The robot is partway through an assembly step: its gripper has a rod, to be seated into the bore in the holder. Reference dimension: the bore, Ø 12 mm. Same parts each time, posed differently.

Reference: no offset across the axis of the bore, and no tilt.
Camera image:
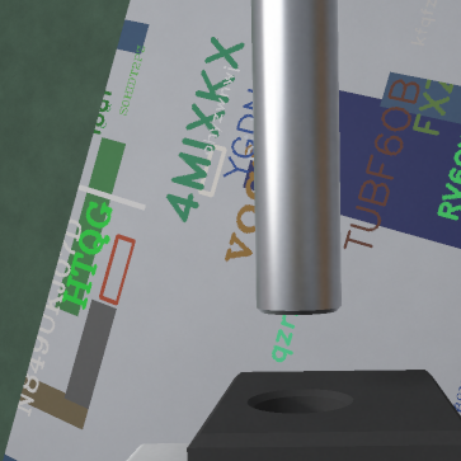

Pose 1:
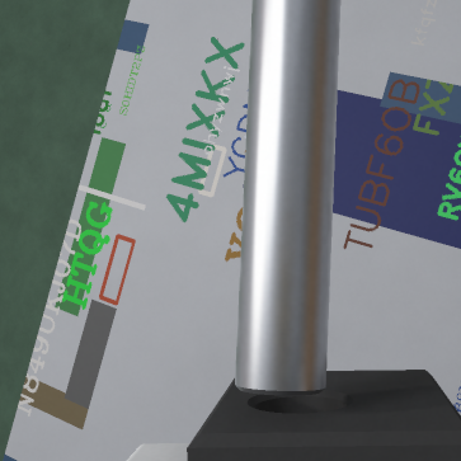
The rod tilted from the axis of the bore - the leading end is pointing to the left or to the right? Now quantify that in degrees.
Left, 3.3°
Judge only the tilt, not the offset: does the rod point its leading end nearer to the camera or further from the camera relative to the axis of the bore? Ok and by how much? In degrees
Nearer, 5.4°
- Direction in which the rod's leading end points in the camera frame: [-0.04, 1.00, -0.06]
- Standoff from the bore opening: 3 mm

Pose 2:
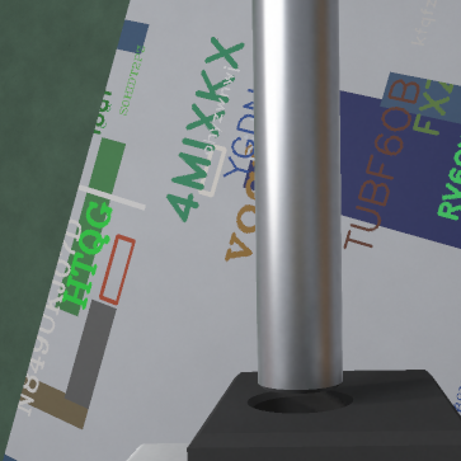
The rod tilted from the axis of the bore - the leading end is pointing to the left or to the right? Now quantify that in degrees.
Left, 0.1°
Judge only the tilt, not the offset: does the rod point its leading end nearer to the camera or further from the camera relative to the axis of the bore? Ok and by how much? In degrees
Nearer, 0.2°
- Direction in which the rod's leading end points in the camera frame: [0.01, 1.00, 0.04]
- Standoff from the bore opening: 2 mm

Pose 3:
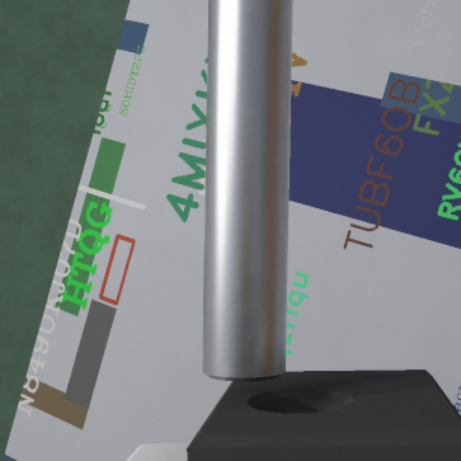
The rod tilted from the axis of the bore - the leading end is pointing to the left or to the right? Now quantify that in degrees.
Left, 2.1°
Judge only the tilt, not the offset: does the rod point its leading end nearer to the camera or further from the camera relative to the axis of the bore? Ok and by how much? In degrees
Nearer, 0.8°
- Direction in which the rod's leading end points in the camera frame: [-0.02, 1.00, 0.02]
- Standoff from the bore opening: 3 mm

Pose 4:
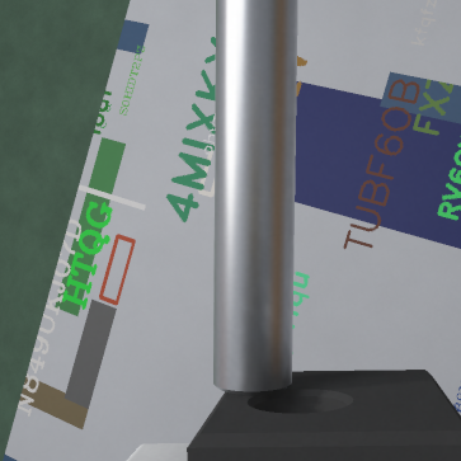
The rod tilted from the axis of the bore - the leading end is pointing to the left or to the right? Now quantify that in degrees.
Left, 1.7°
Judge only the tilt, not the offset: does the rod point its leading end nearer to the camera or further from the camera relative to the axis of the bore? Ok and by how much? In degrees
Further, 2.2°
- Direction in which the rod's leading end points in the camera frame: [-0.02, 1.00, 0.08]
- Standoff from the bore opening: 0 mm

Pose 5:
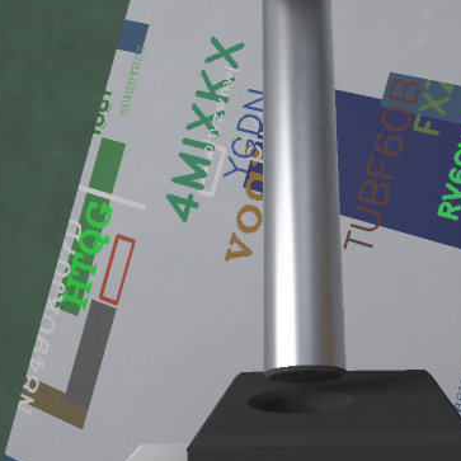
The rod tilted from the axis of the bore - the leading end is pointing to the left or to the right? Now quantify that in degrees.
Right, 0.4°
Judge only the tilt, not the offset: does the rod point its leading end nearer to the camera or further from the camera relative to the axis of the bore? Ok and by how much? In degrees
Nearer, 20.9°
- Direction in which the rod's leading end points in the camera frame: [0.03, 0.95, -0.32]
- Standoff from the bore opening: 3 mm

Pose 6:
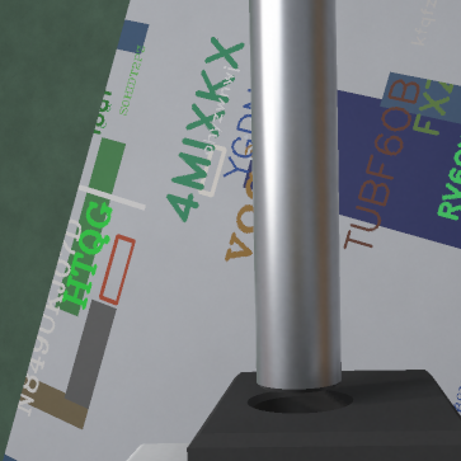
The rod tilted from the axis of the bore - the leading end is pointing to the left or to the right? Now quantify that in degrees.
Right, 0.1°
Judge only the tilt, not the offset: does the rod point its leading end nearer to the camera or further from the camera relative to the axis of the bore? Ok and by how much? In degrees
0.0°
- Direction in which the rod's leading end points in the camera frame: [0.02, 1.00, 0.04]
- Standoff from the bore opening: 2 mm
